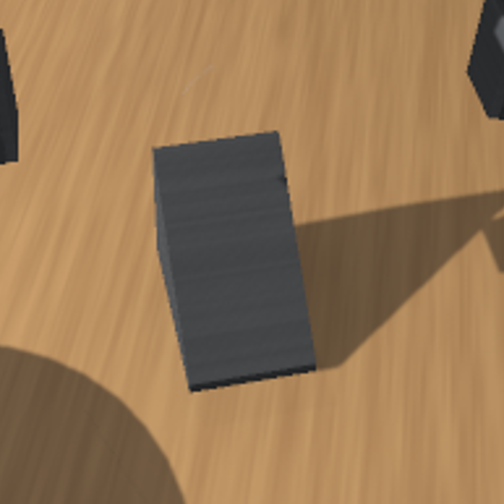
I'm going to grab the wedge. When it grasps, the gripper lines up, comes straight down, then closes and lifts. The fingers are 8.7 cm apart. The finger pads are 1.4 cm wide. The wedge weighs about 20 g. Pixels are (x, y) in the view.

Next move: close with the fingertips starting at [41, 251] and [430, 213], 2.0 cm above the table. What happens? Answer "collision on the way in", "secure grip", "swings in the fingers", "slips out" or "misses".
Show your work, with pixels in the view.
Way in: clear.
The fingers overlap it by 1.1 cm from their tips.
Width at the pads: 2.8 cm
Once gripped, the pads press on it head-on.
Weight: about 20 g
Center of mass: [228, 255], 0.1 cm horizontally from the middle of where it's gripped
The pads can hold that.
Answer: secure grip
